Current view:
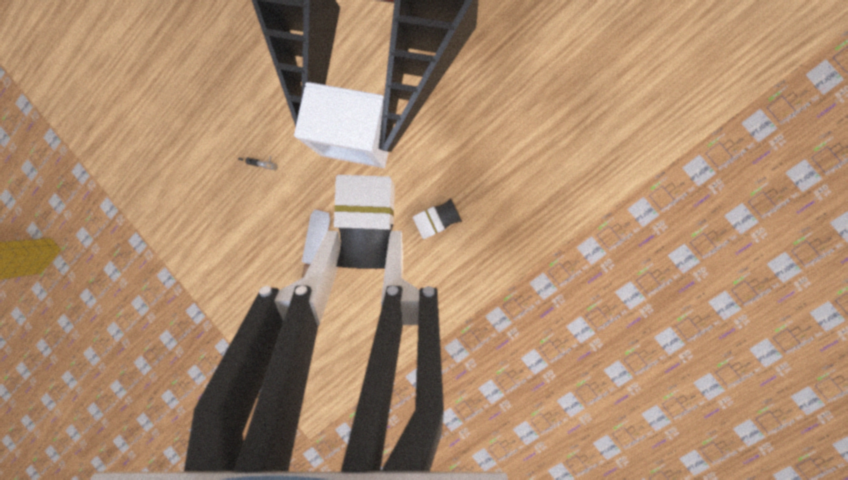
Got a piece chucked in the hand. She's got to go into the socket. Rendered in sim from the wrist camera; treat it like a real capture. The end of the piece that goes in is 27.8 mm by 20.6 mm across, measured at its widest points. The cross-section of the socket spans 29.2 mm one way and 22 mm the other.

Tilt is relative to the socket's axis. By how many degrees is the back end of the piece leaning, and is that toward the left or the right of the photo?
10°, toward the right.
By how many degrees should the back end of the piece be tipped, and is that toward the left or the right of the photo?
10°, toward the left.
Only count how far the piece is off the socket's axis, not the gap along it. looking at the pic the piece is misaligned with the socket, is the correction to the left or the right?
to the left
